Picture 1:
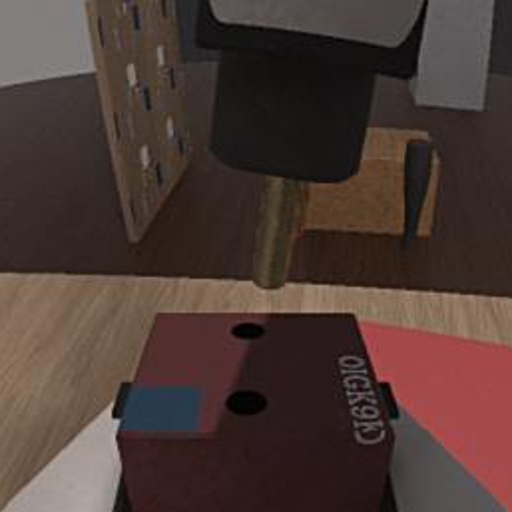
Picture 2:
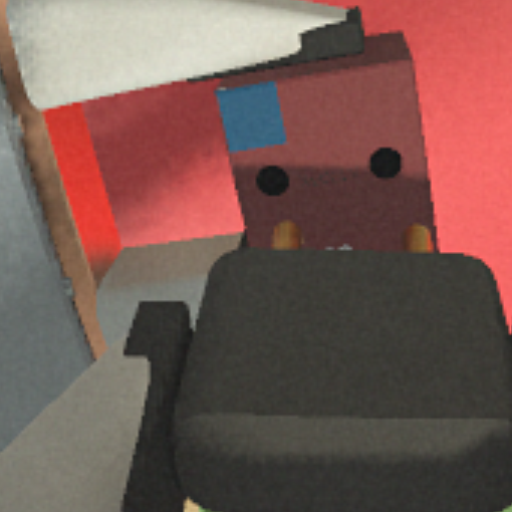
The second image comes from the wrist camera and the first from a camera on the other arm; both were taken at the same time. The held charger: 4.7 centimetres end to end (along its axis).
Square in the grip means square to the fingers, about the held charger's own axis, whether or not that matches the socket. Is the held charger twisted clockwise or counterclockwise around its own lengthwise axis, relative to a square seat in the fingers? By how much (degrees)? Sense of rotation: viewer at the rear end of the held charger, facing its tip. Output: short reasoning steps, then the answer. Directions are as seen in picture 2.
Across its tip, its midline runs from (274, 231) to (429, 235)
Square in the fingers, that would run from (274, 233) to (429, 233)
So it's rolled about 2° clockwise
Final answer: clockwise, 2°
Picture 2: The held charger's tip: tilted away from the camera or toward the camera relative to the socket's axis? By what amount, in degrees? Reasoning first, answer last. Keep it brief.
Tip at (352, 233)
30 mm back along its center line: (352, 368)
If it were straight, that would be at (353, 342)
The difference has a component of 27.5 px away from the camera
At about 7.17 px/mm, that's 27.5 / 7.17 = 3.8 mm
Its rear end leans asin(3.8 / 30) = 7° that way, so its tip points toward the camera
Final answer: toward, 7°
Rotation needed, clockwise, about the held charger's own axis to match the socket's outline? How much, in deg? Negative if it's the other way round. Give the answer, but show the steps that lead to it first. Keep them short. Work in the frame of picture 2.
Across its tip, its midline runs from (274, 231) to (429, 235)
Matched to the socket, that would run from (276, 244) to (429, 223)
So it's rolled about 11° clockwise
Final answer: -11
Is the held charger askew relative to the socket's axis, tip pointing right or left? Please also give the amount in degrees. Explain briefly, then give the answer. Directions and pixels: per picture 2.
Tip at (352, 233)
30 mm back along its center line: (352, 368)
If it were straight, that would be at (353, 342)
The difference has a component of 0.9 px left
At about 8.61 px/mm, that's 0.9 / 8.61 = 0.1 mm
Its rear end leans asin(0.1 / 30) = 0° that way
Final answer: 0°
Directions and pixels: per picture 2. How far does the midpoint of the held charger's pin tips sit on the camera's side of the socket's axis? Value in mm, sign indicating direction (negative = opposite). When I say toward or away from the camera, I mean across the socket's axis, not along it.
-3.9
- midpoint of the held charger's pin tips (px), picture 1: (279, 255)
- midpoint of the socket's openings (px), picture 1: (247, 363)
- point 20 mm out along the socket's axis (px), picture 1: (246, 234)
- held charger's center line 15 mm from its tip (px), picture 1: (296, 150)
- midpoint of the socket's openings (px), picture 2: (328, 171)
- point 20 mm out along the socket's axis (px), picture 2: (325, 220)
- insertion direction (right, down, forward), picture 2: [-0.02, -0.42, 0.91]
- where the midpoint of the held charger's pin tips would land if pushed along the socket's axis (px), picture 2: (351, 194)
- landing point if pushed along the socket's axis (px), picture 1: (277, 352)
